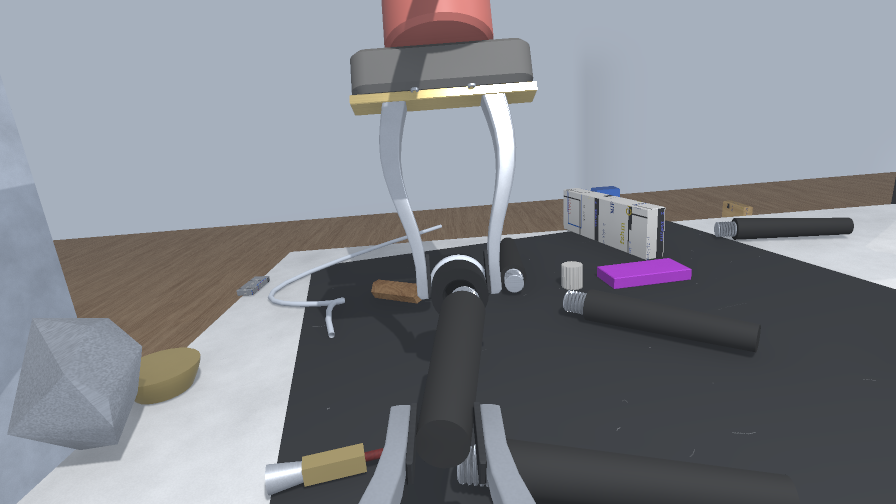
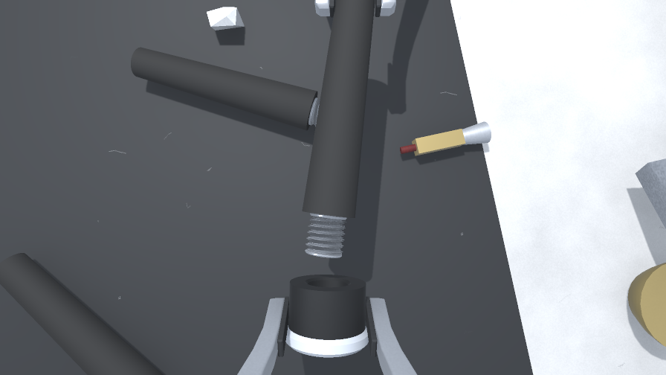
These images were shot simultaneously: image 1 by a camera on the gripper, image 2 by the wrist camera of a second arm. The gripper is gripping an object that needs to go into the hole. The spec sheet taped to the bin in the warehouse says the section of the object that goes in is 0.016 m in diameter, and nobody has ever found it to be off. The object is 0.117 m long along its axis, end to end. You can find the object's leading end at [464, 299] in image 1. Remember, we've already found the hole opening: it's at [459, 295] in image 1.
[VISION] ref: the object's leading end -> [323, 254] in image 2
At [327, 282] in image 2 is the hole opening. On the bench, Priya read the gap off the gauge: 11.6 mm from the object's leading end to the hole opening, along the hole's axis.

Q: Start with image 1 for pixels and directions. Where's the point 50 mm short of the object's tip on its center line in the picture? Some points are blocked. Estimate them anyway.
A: [458, 341]
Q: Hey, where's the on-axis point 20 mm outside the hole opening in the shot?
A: [461, 309]
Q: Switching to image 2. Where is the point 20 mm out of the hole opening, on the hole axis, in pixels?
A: [329, 233]
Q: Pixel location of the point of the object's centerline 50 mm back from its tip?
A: [338, 136]
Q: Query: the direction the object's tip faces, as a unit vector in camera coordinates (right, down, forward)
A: [-0.13, 0.99, -0.06]
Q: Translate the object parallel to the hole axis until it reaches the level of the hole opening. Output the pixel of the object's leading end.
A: [322, 282]
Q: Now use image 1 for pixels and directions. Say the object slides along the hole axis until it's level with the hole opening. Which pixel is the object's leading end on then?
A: [463, 292]
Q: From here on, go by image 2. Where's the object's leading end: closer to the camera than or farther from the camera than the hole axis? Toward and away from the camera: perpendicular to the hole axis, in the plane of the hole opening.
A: closer
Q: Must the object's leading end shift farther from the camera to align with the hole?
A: yes
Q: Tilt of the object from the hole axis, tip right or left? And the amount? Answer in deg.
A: left, 5.8 degrees
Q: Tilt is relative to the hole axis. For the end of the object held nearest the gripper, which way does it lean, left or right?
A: right
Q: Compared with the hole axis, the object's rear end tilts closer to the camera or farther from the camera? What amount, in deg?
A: closer, 0.3 degrees
